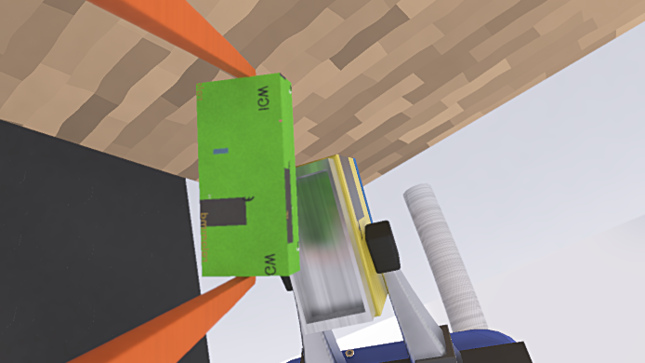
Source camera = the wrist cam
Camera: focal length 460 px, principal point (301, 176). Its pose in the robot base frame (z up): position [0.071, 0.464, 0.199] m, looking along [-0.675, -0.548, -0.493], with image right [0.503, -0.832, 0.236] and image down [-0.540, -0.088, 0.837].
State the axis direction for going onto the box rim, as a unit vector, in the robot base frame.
[-0.52, -0.74, -0.42]

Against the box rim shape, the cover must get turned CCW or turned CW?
CCW

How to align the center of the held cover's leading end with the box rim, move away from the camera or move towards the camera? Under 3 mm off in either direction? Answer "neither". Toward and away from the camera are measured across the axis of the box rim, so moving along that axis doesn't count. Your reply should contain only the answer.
Towards

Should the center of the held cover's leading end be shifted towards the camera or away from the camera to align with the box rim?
Towards

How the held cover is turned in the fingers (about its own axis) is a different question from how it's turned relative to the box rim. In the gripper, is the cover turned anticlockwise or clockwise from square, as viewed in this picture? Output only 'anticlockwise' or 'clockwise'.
anticlockwise

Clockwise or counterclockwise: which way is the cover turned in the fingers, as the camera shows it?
counterclockwise

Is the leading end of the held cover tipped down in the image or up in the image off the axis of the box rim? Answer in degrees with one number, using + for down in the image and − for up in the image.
4
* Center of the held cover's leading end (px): (255, 178)
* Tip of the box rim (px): (316, 246)
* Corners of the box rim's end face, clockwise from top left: (263, 177), (328, 158), (372, 321), (305, 334)
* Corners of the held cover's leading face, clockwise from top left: (213, 93), (291, 83), (300, 270), (219, 271)
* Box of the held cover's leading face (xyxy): [213, 83, 300, 271]
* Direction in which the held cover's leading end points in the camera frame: [0.26, 0.06, 0.96]
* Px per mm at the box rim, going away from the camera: 2.8
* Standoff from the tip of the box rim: 11.9 mm
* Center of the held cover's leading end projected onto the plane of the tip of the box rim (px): (267, 178)
